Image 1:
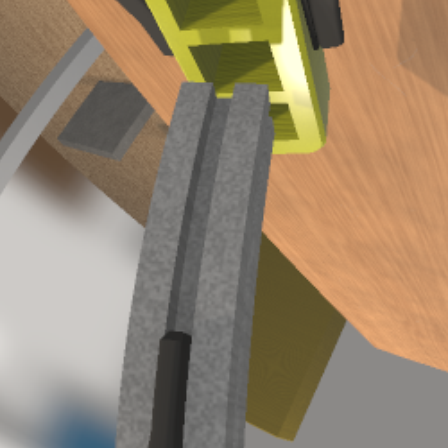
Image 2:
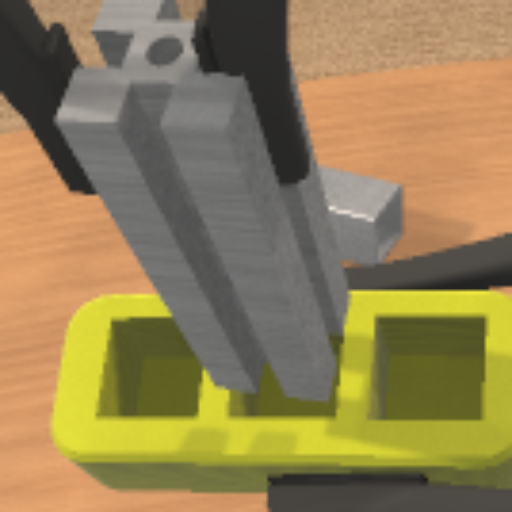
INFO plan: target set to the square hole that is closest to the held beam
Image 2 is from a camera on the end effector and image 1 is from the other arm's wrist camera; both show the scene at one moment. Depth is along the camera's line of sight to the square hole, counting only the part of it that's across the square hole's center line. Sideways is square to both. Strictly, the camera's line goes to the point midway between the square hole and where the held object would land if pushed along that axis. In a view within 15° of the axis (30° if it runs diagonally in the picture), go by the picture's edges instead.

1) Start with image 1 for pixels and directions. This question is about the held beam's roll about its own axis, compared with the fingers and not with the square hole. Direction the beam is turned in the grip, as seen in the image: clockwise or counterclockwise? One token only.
clockwise
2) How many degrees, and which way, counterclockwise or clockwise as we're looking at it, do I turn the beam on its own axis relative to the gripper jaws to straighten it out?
8 degrees counterclockwise
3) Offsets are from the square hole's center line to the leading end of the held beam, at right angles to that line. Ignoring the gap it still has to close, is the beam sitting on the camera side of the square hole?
Yes
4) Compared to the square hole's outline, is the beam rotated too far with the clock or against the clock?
with
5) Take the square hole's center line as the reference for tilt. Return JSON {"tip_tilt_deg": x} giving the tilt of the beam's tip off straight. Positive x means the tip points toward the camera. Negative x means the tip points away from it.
{"tip_tilt_deg": -2}
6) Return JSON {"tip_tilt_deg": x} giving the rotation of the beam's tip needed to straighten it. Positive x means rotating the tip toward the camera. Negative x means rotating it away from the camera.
{"tip_tilt_deg": 2}
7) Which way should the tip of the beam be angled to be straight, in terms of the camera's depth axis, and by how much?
Toward the camera, 2°
